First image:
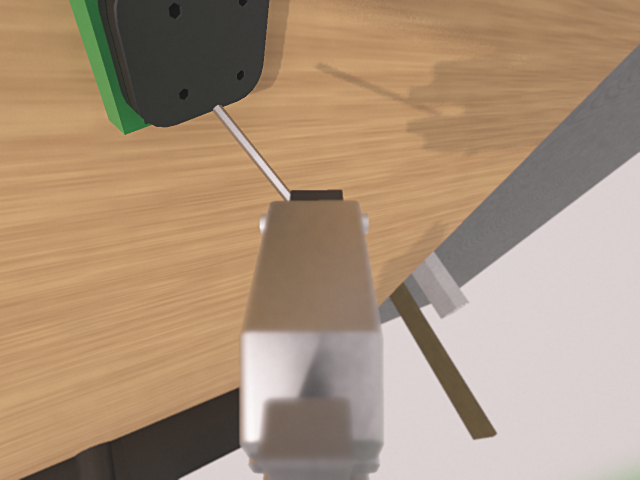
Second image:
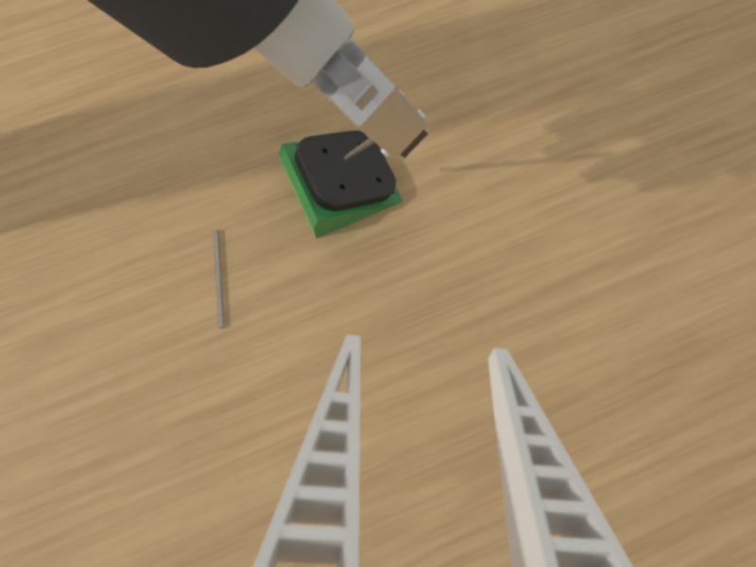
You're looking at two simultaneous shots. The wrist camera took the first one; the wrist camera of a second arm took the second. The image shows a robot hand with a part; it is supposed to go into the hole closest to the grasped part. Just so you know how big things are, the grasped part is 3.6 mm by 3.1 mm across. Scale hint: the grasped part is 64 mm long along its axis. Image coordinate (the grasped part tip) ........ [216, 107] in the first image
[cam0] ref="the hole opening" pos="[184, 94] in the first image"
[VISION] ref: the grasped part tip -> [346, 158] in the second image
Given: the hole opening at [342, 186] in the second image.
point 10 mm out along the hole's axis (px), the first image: [202, 109]

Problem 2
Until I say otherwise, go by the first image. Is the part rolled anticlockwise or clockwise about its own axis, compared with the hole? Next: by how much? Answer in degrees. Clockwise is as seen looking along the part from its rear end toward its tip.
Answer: Can't tell exactly from this view: somewhere between 13 deg clockwise and 17 deg anticlockwise. I'd look again from closer, or from another side.

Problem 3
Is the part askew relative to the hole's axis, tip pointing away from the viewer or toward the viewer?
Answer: toward
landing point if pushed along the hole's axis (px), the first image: [179, 77]
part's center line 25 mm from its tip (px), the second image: [367, 143]
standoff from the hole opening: 19.1 mm

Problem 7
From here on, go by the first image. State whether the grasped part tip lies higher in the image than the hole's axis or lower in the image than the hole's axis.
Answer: higher
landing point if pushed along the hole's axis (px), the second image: [336, 177]
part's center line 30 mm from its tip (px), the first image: [274, 179]
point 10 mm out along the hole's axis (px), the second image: [347, 176]

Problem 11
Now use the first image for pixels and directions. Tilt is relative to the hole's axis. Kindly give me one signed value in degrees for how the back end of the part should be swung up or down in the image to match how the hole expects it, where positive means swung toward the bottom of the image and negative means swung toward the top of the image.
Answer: -12°

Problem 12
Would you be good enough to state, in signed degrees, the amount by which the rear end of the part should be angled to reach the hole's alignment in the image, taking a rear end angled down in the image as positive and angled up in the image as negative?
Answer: -12°

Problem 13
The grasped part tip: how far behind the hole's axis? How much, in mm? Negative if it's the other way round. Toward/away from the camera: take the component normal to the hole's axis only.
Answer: -5.8

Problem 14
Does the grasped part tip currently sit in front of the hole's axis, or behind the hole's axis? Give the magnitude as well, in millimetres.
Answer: in front, 5.8 mm

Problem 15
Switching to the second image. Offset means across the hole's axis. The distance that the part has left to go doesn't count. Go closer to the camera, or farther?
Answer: Closer.

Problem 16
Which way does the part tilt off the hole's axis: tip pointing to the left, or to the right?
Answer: left

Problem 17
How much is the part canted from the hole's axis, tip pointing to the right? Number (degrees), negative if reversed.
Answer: -15

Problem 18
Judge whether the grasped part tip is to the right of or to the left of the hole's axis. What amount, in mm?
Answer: left, 5.7 mm

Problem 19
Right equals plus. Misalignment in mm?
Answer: -5.7 mm
